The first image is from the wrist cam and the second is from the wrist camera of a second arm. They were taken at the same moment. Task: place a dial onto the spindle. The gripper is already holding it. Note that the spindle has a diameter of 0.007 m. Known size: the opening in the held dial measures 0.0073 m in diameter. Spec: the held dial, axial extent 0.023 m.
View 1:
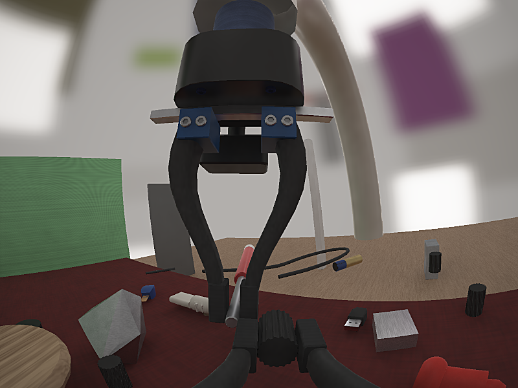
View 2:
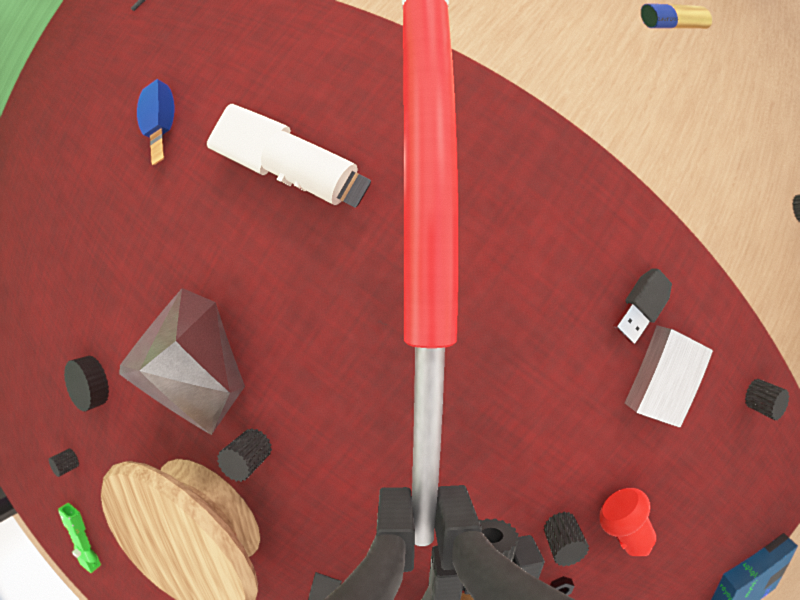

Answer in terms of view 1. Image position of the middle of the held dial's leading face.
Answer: (275, 323)

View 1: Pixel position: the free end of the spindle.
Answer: (231, 322)

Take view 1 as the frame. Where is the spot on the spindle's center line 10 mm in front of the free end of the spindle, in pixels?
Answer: (228, 333)

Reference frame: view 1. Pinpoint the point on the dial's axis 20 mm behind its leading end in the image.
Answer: (277, 347)

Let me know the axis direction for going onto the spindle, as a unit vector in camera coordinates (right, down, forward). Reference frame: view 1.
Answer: [0.03, 0.02, 1.00]

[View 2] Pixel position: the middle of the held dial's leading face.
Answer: (491, 535)

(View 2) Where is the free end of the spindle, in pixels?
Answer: (422, 539)

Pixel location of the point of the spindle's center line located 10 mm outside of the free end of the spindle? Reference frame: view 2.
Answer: (420, 560)

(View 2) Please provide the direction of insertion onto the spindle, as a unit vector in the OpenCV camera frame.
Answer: [0.00, -0.99, -0.10]

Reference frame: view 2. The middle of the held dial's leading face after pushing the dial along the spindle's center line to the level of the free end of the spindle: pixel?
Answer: (491, 534)

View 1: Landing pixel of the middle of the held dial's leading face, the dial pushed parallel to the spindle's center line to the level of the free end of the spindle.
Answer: (275, 323)

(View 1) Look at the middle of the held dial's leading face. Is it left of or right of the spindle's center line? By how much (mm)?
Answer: Right, 21.3 mm
